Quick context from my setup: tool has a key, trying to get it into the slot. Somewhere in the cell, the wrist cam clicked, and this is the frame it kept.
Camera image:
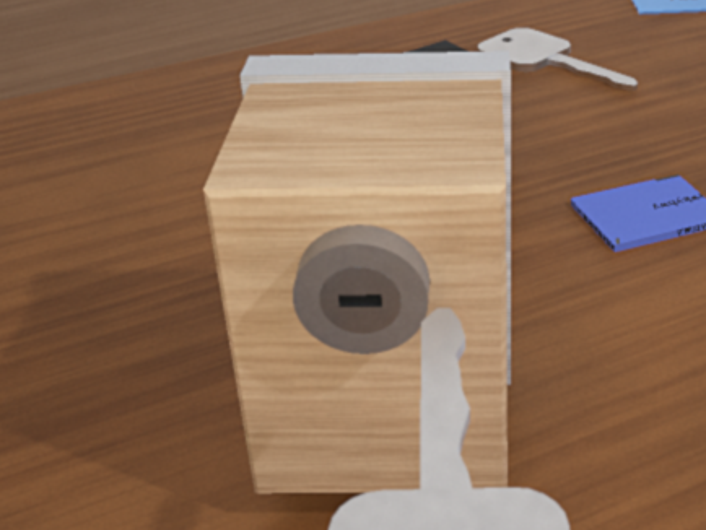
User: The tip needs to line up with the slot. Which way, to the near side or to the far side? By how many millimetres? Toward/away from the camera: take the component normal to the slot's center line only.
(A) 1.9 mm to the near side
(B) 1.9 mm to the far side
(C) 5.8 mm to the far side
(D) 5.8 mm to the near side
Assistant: C

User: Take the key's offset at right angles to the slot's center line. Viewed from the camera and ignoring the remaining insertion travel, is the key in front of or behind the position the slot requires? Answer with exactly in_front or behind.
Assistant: in_front

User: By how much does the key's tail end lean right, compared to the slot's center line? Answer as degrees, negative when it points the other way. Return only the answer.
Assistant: 2

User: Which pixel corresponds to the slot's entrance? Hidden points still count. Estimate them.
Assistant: [360, 300]

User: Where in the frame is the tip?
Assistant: [443, 313]

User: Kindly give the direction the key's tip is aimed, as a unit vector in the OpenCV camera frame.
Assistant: [-0.02, -0.51, 0.86]

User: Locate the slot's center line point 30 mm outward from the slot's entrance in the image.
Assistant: [336, 445]

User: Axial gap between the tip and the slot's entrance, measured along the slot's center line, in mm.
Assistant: 8.9 mm

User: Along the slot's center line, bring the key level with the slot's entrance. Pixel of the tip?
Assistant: [445, 276]

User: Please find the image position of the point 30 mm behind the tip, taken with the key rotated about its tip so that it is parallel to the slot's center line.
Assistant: [435, 473]
